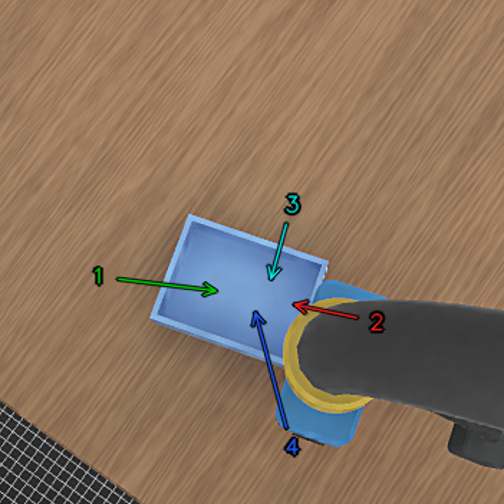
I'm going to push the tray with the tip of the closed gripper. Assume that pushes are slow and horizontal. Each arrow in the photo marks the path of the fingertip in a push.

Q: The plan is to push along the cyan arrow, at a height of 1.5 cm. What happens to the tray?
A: It slides, and turns clockwise by about 10° (seen from above).
